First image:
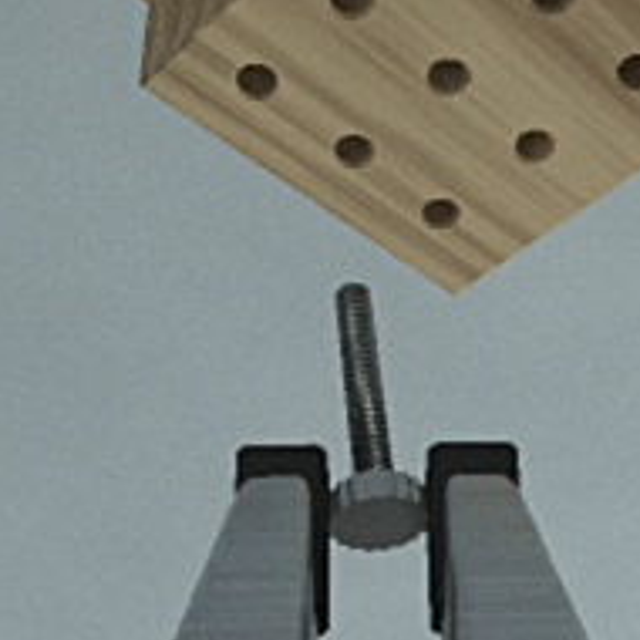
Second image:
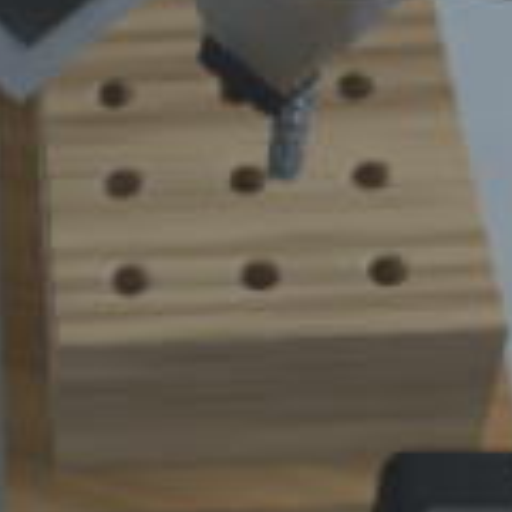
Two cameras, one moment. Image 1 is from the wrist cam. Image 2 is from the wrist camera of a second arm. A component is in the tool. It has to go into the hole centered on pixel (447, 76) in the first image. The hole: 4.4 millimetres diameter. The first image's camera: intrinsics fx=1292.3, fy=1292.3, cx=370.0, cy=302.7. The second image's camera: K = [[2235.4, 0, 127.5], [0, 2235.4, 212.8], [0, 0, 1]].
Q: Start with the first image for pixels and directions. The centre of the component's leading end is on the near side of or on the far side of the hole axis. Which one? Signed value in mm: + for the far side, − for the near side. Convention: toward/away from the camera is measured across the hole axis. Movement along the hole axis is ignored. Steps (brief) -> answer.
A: The first image: leading end at [352, 293], hole at [447, 76]
The second image: leading end at [283, 170], hole at [245, 177]
Let g be the gap along the axis, d the offset away from the first image's camera, and s the offset to the right in the first image
s ≈ -12.1 mm
In the first image it looks 21.0 mm out along the axis: 0.63 g + 0.78 d + 0.05 s = 21.0
In the second image it looks 1.1 mm out along the axis: 0.67 g - 0.38 d + 0.63 s = 1.1
Solving: g = 19.7 mm, d = 11.8 mm
=> 11.8

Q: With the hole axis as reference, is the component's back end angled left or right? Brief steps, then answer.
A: Leading end at [352, 293]
20 mm back along its center line: [370, 448]
If it were straight, that would be at [359, 448]
The difference has a component of 10.7 px right
At about 10.44 px/mm, that's 10.7 / 10.44 = 1.0 mm
Its back end leans asin(1.0 / 20) = 3° that way, so its leading end points left
=> right
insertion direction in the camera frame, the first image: [-0.04, -0.75, 0.66]
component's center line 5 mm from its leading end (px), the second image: [288, 137]
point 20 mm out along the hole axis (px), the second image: [256, 57]
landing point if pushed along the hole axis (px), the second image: [270, 288]
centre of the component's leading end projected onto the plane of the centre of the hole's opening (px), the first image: [346, 167]
